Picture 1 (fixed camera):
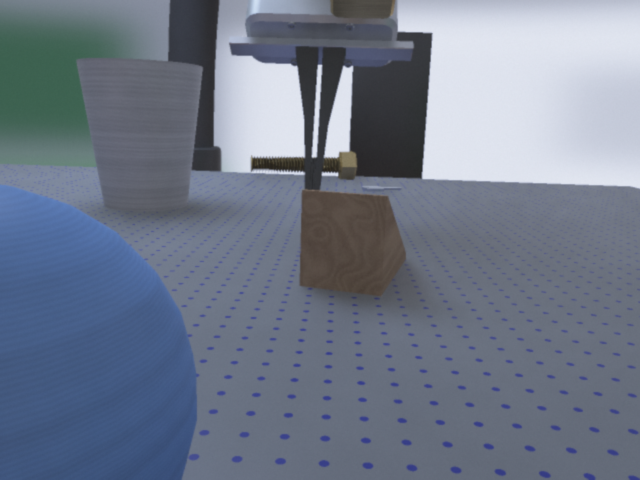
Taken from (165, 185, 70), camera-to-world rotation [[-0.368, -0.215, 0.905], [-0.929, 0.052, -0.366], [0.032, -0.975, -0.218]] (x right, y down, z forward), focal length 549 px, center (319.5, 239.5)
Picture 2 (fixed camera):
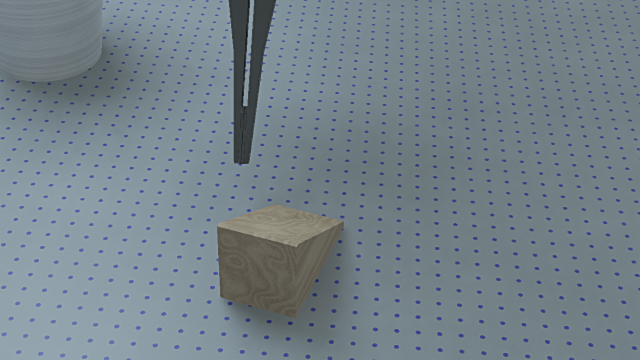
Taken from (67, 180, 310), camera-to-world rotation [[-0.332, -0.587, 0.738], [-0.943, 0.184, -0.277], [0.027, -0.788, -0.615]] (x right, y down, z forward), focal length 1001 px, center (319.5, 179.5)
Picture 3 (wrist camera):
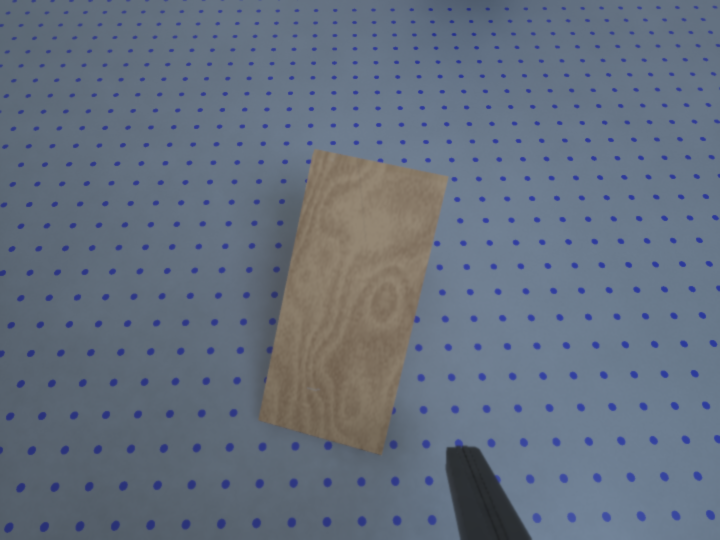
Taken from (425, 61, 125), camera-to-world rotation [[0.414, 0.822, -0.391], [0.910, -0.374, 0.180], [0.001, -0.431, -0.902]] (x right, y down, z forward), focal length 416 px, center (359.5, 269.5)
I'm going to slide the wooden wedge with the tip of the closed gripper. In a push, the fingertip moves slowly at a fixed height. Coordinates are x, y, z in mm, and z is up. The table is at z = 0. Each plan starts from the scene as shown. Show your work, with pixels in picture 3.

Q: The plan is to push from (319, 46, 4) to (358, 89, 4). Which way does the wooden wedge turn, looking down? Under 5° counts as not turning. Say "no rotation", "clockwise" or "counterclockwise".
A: Center of mass: (357, 284)
Path: (198, 187) to (352, 230)
Looking along the push, its line passes 22 mm left of the center of mass.
Pushing on the left turns it clockwise.
Answer: clockwise

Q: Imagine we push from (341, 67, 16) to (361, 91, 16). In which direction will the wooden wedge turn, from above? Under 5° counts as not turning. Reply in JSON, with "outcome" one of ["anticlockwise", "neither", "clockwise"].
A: Center of mass: (357, 284)
Path: (265, 195) to (363, 216)
Looking along the push, its line passes 22 mm left of the center of mass.
Pushing on the left turns it clockwise.
Answer: {"outcome": "clockwise"}
